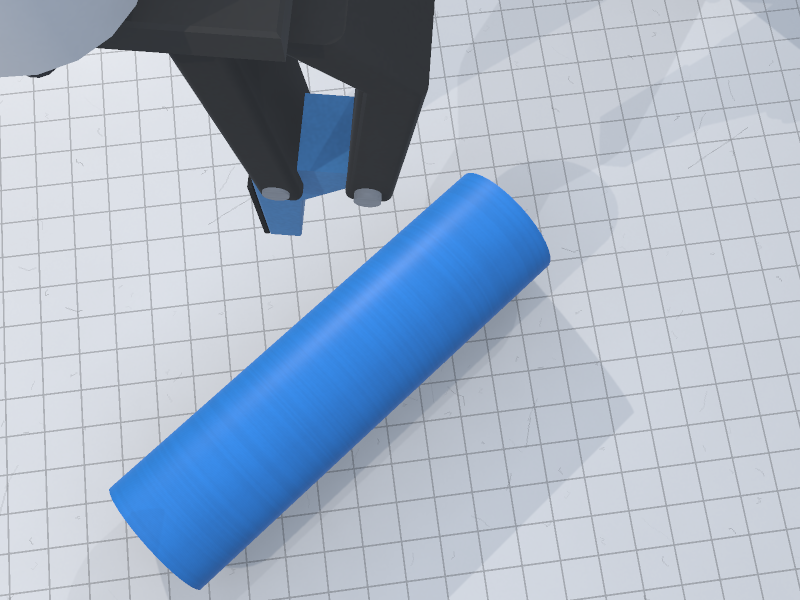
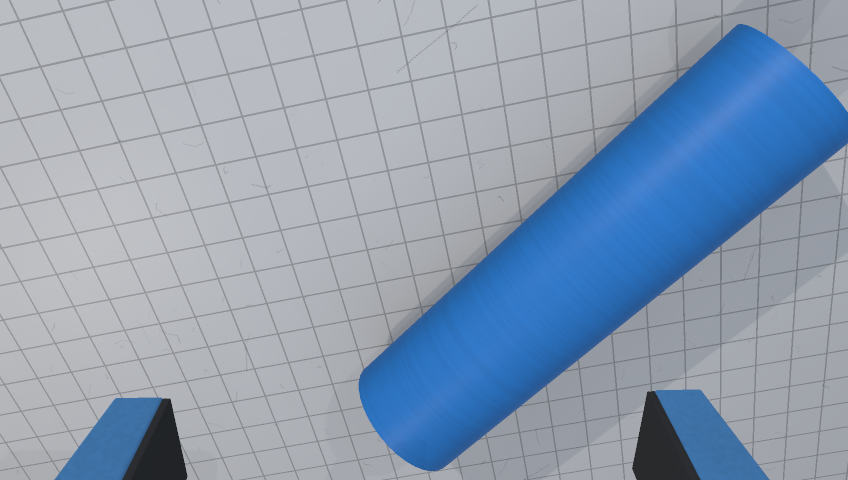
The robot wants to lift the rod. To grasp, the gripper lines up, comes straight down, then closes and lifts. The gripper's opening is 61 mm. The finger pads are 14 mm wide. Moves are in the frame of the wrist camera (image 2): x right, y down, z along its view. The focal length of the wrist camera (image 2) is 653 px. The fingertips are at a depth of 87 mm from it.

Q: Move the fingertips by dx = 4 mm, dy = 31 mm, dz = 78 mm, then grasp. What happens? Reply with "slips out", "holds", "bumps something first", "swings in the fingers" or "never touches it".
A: never touches it

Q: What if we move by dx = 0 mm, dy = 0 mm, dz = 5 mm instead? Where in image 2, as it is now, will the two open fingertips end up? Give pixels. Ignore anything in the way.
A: [194, 426] and [626, 419]

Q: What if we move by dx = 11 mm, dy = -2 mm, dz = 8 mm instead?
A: [274, 410] and [694, 404]
